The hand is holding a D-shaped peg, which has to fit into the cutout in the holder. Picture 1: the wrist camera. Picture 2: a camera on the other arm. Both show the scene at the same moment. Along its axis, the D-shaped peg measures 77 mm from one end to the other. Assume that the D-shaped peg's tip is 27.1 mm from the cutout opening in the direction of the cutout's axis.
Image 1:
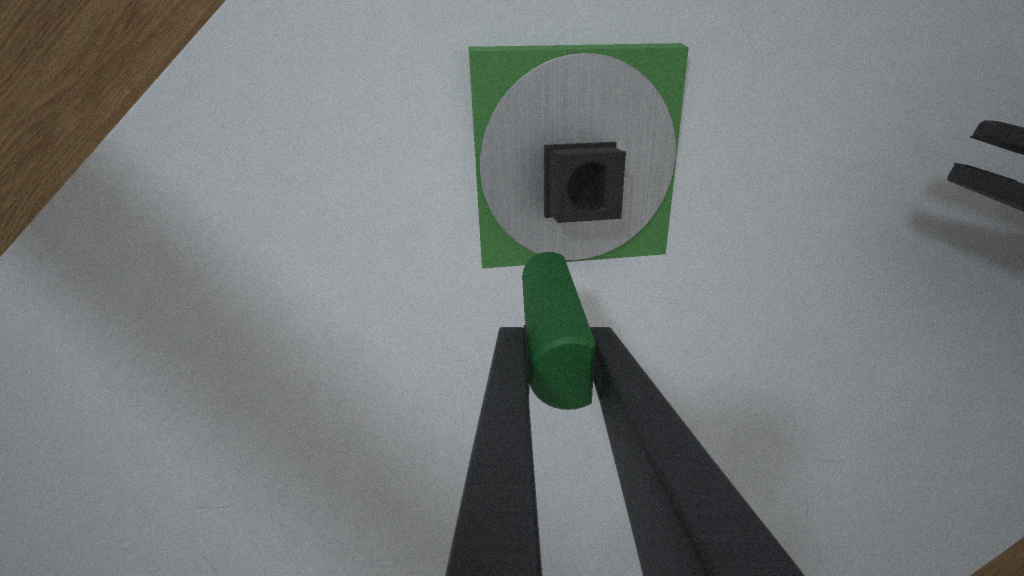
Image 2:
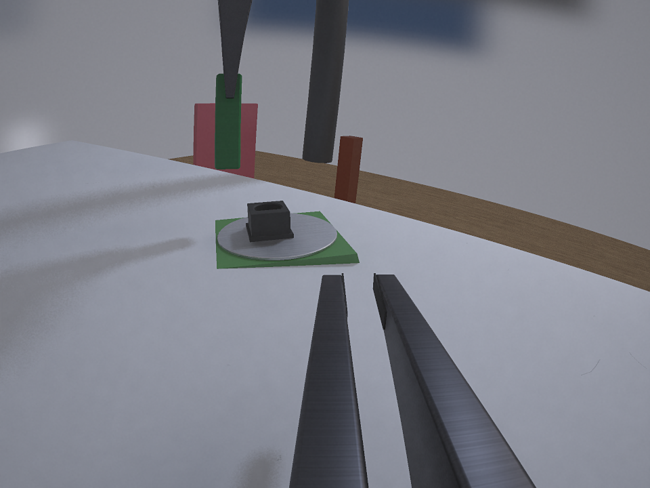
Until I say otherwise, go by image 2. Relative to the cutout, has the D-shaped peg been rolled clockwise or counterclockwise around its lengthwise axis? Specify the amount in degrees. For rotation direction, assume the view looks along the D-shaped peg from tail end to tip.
1.7 deg clockwise
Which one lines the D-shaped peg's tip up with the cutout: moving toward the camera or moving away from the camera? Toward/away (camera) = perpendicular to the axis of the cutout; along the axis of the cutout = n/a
toward
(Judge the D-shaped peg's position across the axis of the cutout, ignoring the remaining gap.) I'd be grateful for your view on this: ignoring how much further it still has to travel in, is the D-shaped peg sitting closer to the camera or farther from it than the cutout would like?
farther
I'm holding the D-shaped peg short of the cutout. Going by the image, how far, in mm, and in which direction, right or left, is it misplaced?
30 mm, left
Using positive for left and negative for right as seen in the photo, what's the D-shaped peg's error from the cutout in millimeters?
+30 mm
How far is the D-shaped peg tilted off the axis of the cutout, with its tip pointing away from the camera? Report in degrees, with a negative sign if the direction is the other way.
-8.8
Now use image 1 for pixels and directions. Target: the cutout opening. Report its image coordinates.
[591, 188]
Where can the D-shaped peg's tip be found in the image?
[548, 275]
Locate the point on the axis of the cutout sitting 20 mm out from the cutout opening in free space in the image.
[606, 198]
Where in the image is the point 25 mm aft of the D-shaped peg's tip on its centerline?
[553, 299]
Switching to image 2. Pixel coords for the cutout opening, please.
[267, 207]
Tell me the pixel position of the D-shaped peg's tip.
[227, 168]
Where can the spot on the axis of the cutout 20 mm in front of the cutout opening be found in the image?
[266, 182]
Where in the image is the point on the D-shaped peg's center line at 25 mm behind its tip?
[227, 138]
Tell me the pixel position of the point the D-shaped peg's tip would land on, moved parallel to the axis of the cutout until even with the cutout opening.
[229, 201]
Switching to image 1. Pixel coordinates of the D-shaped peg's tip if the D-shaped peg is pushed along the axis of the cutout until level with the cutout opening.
[534, 254]
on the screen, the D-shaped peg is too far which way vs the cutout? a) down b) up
a
